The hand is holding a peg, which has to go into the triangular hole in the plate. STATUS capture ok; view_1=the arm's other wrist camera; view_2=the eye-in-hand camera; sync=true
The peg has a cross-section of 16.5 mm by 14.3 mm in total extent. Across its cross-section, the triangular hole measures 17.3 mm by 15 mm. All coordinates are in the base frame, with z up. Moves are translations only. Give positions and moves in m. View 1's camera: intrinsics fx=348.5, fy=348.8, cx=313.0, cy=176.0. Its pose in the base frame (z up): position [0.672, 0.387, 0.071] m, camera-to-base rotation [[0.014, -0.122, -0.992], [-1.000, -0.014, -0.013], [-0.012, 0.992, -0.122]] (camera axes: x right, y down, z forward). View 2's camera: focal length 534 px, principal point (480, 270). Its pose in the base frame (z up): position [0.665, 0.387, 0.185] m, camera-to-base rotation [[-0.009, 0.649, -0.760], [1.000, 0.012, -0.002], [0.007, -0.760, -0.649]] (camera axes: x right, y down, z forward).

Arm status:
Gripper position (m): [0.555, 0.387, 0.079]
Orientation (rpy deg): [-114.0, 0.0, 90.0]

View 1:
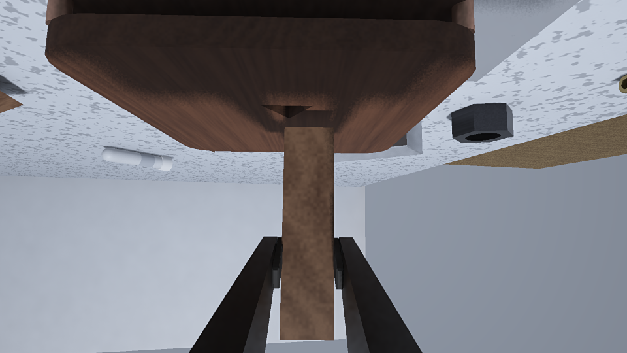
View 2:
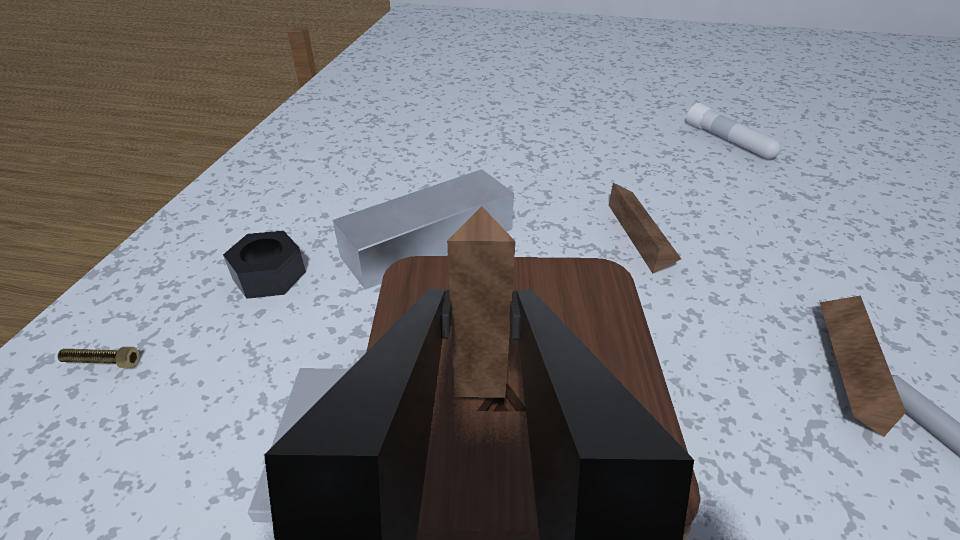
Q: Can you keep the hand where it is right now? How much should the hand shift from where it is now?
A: [0.000, 0.000, 0.000]
